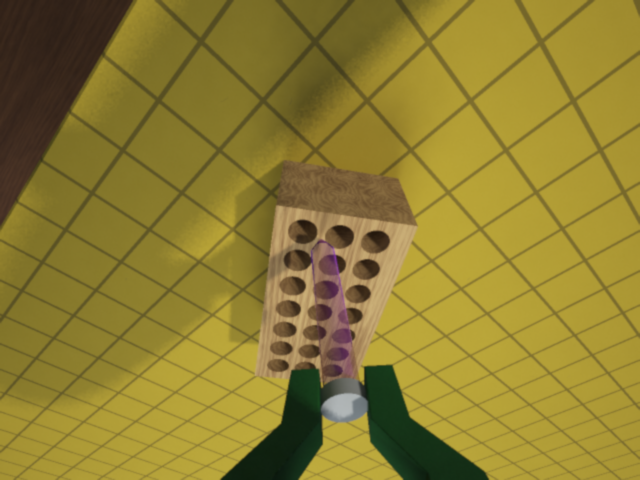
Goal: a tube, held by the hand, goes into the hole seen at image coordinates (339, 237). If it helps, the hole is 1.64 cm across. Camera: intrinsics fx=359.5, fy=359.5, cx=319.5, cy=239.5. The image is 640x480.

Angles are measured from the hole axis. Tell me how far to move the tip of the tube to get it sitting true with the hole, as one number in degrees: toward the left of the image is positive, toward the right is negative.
-3.8°
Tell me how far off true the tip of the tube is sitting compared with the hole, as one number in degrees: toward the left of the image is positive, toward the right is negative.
3.8°
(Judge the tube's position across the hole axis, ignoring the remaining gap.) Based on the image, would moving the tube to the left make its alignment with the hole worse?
Yes
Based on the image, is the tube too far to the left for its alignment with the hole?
Yes
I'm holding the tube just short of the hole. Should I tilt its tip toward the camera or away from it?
Toward the camera.
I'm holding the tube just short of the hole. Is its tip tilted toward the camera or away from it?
Away from the camera.
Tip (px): (321, 241)
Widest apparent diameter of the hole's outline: 29 px
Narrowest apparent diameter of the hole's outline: 24 px
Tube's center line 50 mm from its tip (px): (329, 303)
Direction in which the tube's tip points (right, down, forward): [-0.07, -0.53, 0.85]
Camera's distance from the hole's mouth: 20.0 cm
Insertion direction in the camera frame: [-0.01, -0.59, 0.81]
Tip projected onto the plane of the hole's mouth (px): (321, 237)
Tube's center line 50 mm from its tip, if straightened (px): (322, 309)
